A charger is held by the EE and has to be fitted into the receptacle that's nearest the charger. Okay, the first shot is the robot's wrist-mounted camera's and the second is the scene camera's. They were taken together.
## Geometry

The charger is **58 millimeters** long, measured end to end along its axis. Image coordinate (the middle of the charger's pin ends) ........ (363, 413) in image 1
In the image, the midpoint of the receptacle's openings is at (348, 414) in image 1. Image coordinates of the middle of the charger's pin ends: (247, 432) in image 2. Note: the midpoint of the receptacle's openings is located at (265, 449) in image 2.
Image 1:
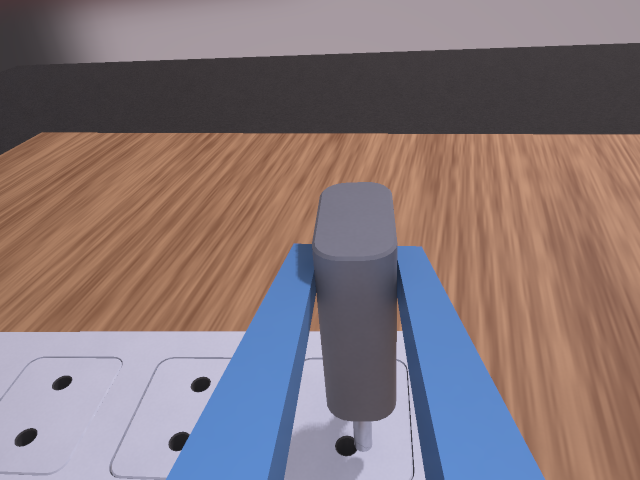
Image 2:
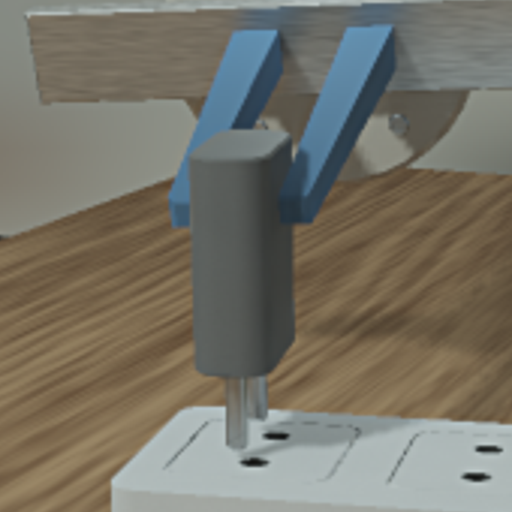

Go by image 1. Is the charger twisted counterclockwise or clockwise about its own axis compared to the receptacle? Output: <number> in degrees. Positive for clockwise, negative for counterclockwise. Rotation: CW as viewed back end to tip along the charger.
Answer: -1
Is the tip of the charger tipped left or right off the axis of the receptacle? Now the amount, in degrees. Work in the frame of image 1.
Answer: left, 1°
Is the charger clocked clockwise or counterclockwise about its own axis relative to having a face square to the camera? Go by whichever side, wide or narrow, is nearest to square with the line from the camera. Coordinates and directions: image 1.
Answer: clockwise
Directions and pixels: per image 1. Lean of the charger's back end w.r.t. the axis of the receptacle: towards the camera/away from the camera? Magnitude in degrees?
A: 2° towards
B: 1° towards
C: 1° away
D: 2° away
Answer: D
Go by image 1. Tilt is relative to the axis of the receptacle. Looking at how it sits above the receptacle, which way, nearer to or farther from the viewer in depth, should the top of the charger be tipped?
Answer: Toward the viewer
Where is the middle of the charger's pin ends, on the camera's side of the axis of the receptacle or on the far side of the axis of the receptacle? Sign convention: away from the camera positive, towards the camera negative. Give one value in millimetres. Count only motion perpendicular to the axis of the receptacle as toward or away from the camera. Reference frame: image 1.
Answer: -2.2
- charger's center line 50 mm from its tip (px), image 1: (356, 250)
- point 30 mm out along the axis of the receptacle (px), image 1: (340, 330)
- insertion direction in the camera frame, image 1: [0.09, 0.84, 0.54]
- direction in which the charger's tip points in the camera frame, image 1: [0.07, 0.86, 0.51]
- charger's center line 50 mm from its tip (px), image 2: (242, 186)
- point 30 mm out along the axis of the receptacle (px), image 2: (265, 301)
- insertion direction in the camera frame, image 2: [-0.03, 0.97, 0.25]
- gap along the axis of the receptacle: 2.6 mm
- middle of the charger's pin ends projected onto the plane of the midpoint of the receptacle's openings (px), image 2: (247, 445)
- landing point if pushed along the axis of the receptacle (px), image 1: (363, 420)
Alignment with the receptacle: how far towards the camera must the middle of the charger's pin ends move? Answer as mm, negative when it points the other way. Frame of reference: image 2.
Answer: 2.7
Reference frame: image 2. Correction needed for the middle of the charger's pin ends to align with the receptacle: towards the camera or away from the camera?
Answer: towards
